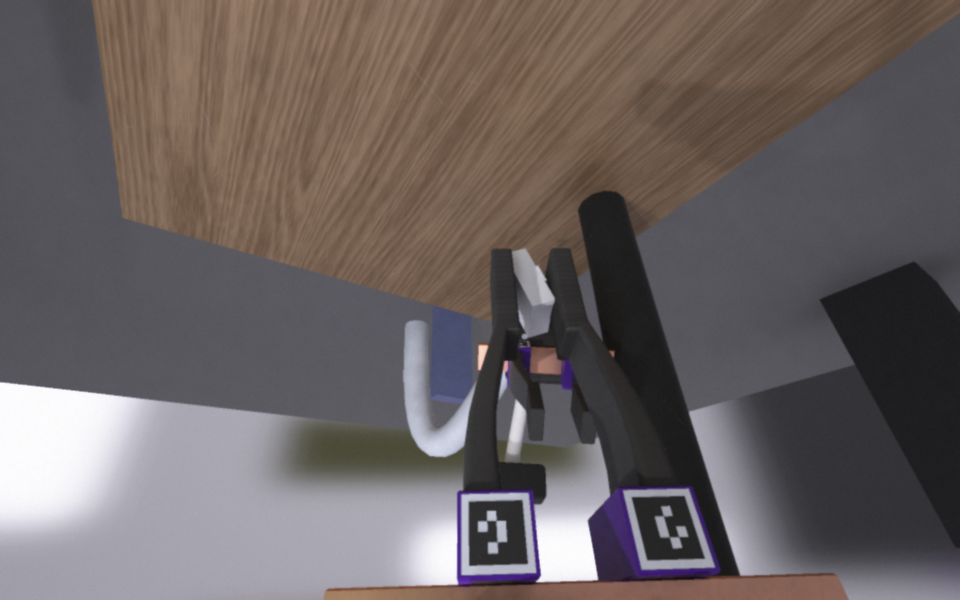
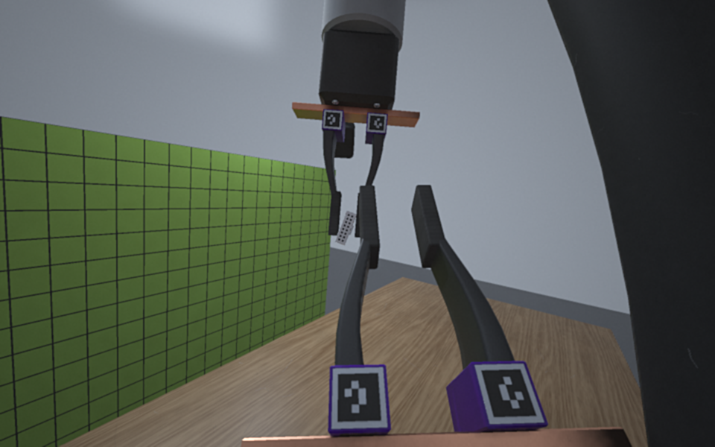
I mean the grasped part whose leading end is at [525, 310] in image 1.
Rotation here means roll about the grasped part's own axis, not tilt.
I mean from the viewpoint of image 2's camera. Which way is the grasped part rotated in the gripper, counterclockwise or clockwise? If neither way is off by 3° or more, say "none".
Clockwise
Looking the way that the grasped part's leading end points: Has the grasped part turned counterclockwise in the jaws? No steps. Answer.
Yes
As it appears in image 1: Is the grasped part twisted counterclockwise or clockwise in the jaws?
Counterclockwise
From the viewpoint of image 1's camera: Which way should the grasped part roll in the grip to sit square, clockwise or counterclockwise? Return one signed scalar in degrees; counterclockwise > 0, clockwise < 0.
-16.7
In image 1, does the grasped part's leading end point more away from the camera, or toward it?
Away
